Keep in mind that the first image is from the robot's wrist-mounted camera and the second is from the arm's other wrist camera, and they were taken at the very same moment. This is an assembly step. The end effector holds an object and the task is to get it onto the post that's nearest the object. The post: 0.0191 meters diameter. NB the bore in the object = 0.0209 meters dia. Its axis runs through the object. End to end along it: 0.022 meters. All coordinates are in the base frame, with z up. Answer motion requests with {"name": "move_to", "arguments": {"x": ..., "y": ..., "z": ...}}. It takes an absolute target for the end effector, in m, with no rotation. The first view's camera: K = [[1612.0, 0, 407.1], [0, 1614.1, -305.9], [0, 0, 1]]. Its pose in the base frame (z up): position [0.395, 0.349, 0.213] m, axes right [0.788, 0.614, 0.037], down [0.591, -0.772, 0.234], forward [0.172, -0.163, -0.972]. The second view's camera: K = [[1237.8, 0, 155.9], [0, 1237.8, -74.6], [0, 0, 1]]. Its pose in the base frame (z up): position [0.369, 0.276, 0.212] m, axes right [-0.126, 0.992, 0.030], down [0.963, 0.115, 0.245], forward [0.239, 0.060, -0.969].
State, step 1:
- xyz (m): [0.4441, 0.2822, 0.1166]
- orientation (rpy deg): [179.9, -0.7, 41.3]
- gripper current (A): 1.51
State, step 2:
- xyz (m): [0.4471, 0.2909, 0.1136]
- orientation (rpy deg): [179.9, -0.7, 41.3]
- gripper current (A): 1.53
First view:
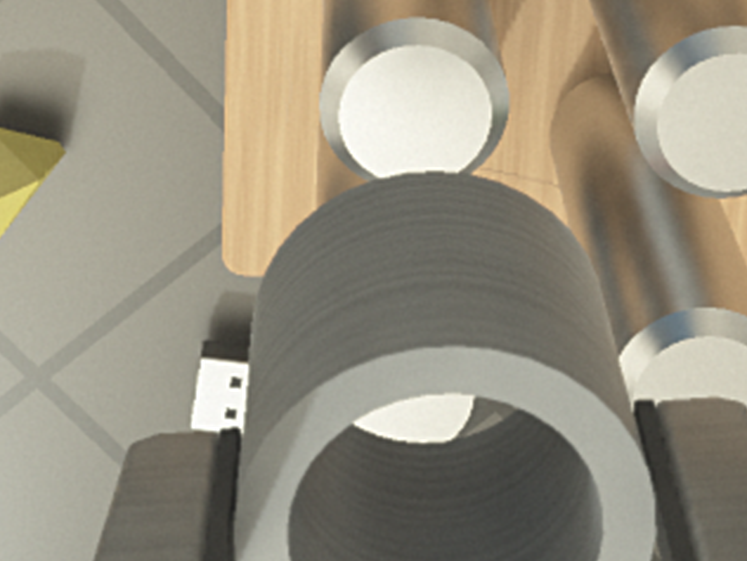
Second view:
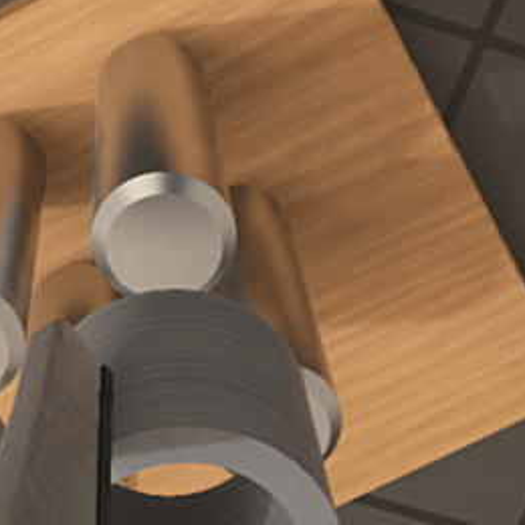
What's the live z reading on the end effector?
0.1136 m
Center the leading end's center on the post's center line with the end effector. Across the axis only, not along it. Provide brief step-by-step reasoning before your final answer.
Now at [0.4471, 0.2909, 0.1136]
Move by [0.0001, 0.0005, 0.0000]
x: 0.4471 + 0.0001 = 0.4472
y: 0.2909 + 0.0005 = 0.2914
z: 0.1136 + 0.0000 = 0.1136
Answer: {"name": "move_to", "arguments": {"x": 0.4472, "y": 0.2914, "z": 0.1136}}
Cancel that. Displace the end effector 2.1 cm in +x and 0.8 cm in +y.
{"name": "move_to", "arguments": {"x": 0.4681, "y": 0.2989, "z": 0.1136}}
